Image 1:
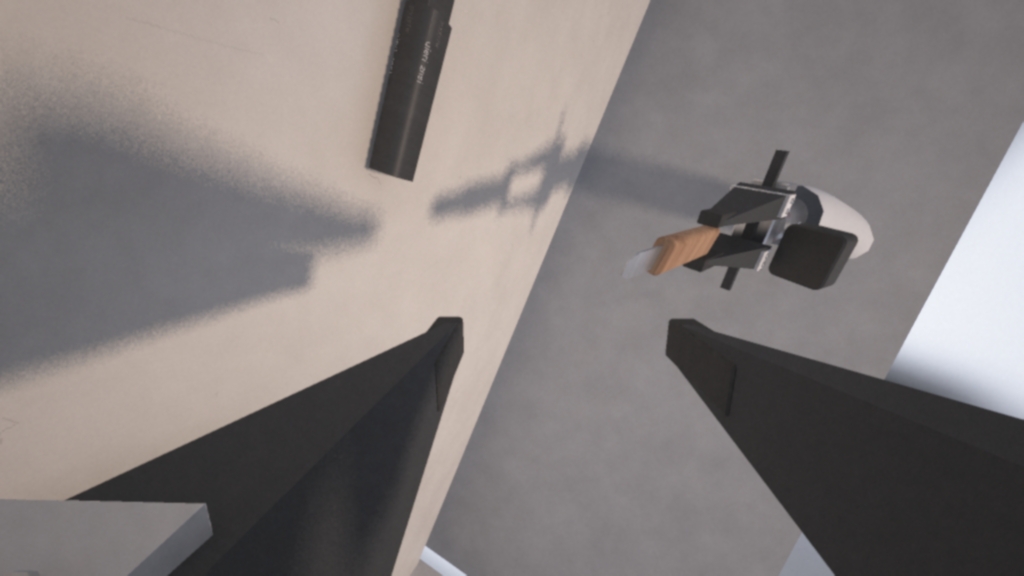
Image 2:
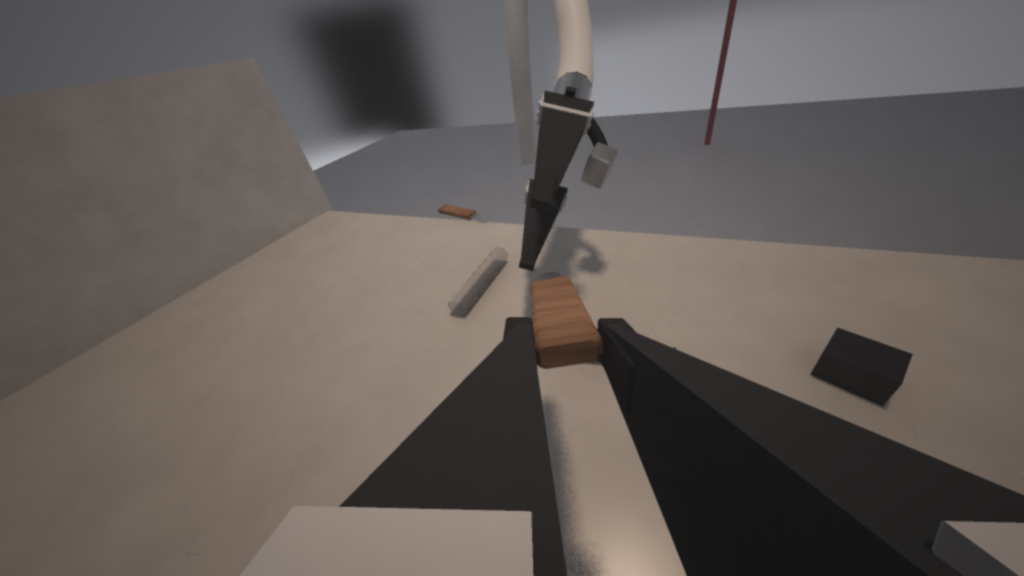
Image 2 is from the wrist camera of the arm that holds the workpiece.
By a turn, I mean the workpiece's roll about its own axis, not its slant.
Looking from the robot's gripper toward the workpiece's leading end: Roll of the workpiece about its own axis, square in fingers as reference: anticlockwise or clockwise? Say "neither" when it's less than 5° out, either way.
Anticlockwise

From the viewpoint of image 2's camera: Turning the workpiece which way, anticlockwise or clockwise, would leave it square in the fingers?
Clockwise

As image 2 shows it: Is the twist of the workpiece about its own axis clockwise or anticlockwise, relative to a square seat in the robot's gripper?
Anticlockwise

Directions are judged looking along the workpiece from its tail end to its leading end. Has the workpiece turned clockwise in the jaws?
No
